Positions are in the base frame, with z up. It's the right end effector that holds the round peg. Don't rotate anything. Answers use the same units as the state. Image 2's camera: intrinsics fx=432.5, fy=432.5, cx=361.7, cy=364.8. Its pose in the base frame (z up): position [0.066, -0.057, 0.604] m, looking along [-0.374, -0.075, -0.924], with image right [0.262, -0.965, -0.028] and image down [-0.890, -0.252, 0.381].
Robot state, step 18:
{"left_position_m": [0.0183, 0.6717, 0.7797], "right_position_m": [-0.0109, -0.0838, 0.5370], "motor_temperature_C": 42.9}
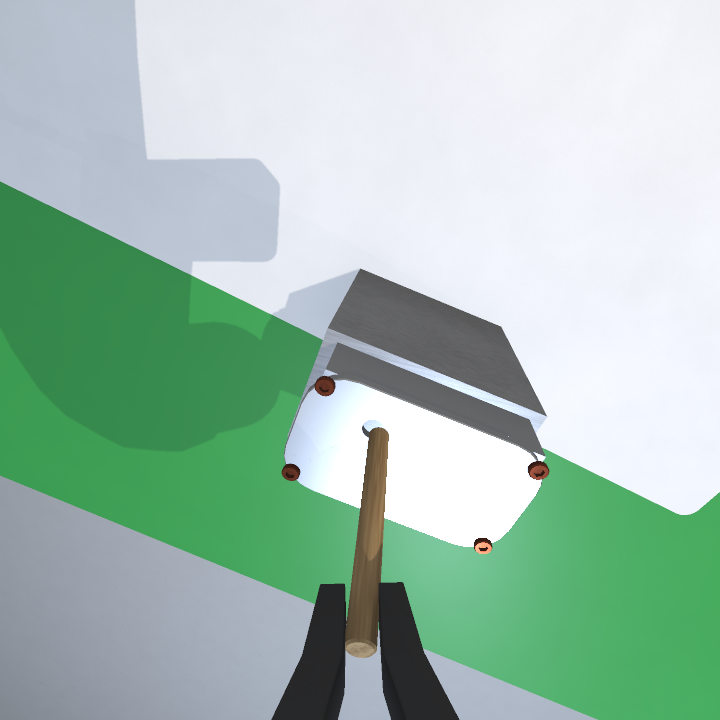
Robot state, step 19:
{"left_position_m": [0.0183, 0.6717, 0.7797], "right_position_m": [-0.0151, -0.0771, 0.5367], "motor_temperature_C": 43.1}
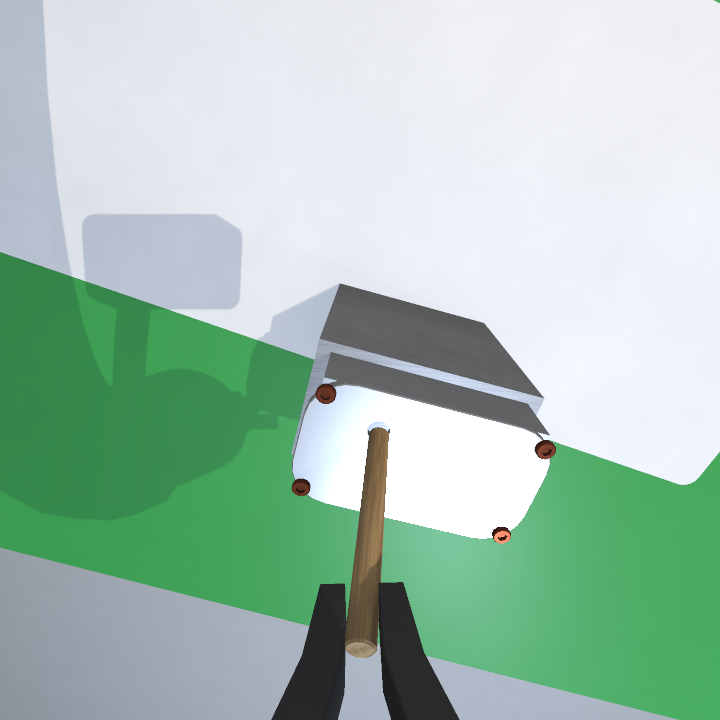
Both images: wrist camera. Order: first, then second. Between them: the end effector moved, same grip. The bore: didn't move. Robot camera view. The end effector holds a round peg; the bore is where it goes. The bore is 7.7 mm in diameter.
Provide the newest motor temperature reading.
43.1 C

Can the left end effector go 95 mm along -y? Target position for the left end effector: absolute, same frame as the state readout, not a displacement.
[0.0183, 0.5767, 0.7797]
